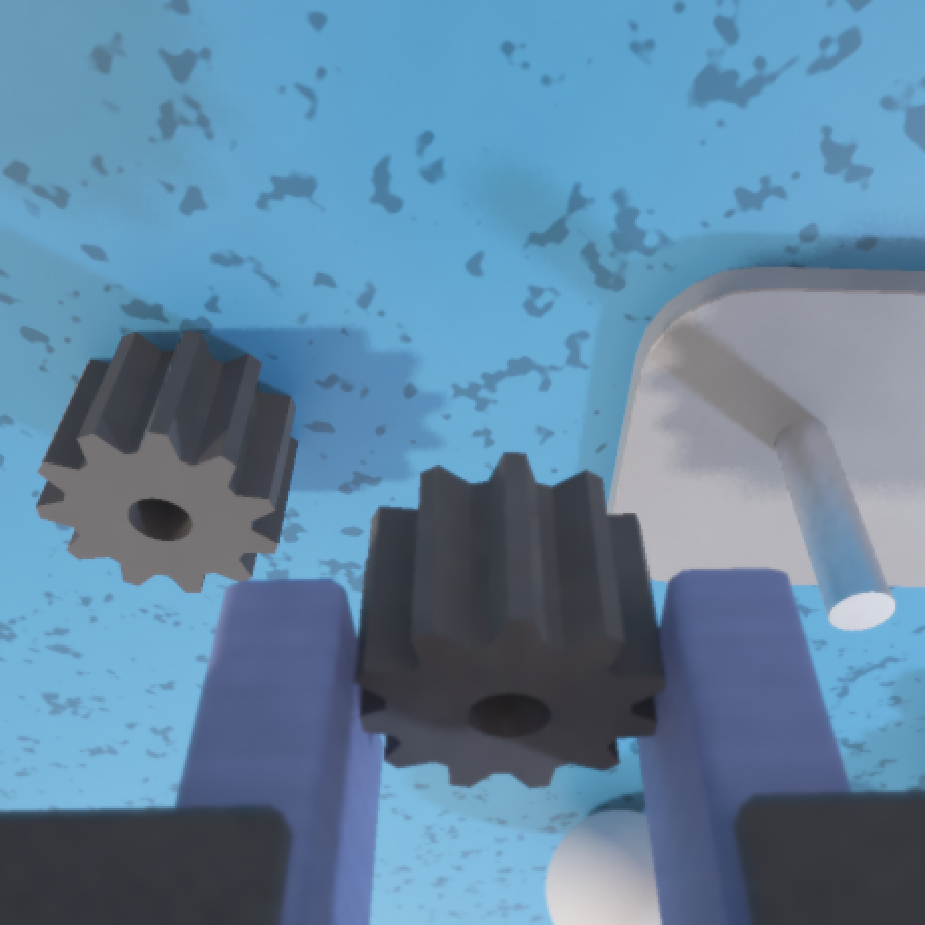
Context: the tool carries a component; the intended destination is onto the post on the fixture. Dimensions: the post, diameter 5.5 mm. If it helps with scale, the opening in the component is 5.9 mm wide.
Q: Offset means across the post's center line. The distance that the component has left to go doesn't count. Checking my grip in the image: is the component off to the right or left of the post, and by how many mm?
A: Left, 27.8 mm

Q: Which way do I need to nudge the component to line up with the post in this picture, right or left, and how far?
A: Right, 27.8 mm

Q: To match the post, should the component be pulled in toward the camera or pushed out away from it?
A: Pushed out
